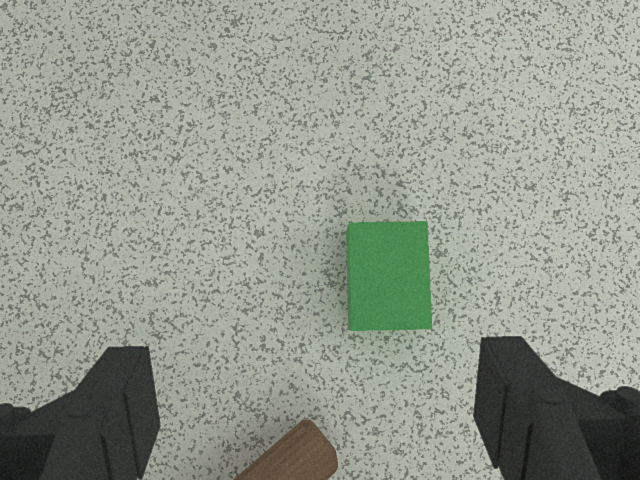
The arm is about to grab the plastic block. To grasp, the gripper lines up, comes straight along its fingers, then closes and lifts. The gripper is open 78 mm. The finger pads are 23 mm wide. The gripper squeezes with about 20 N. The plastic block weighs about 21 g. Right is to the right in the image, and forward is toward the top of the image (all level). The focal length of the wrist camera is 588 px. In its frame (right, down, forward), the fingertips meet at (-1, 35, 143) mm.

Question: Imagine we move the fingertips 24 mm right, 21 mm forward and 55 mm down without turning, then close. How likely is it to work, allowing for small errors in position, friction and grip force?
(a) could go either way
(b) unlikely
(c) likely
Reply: a

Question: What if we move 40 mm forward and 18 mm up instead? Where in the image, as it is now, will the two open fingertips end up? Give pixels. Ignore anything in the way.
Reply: (140, 208) and (491, 200)

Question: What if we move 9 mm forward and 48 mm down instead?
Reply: (196, 340) and (435, 334)

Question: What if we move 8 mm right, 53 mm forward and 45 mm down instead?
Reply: (220, 206) and (456, 200)

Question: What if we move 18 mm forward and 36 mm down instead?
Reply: (188, 313) and (442, 306)

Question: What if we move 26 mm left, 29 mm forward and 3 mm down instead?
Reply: (60, 266) and (367, 258)
